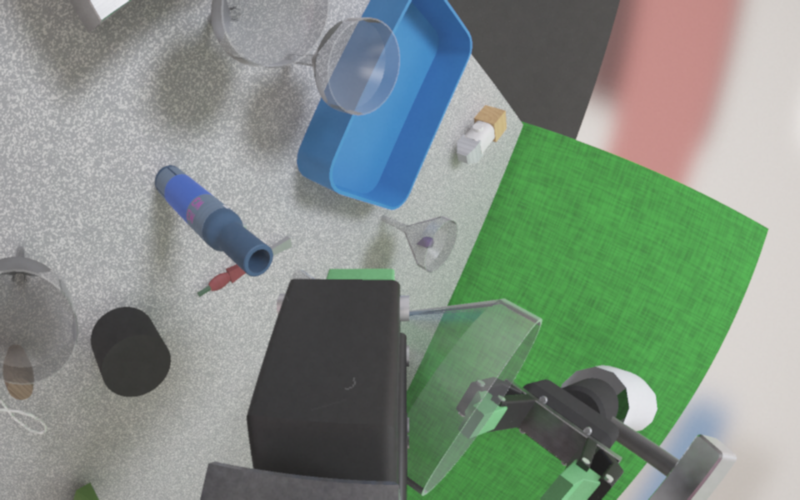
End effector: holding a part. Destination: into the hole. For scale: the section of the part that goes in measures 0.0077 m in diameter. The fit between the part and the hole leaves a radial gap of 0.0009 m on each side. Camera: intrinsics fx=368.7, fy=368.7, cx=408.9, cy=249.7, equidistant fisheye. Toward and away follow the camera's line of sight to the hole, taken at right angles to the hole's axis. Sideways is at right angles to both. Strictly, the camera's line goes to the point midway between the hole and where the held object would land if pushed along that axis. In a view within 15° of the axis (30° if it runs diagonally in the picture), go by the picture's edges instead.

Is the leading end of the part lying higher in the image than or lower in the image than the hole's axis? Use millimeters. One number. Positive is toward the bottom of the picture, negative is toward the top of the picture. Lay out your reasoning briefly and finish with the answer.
Leading end at (297, 278), hole at (259, 261)
Gap along the axis ≈ 20.9 mm
Pushed straight in, it lands at (262, 251)
Its miss has a component of 10.1 px toward the top of the picture
Scale that way ≈ 2.78 px/mm
Offset = 10.1 / 2.78 = 3.6 mm
Final answer: -3.6
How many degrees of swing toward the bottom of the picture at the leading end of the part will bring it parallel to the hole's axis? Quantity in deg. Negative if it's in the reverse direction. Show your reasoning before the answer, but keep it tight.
Leading end at (297, 278)
50 mm back along its center line: (421, 368)
If it were straight, that would be at (421, 366)
The difference has a component of 1.0 px toward the bottom of the picture
At about 3.89 px/mm, that's 1.0 / 3.89 = 0.3 mm
Its back end leans asin(0.3 / 50) = 0° that way
Final answer: 0
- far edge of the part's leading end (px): (302, 281)
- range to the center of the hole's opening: 13.6 cm
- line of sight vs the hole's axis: 43 deg
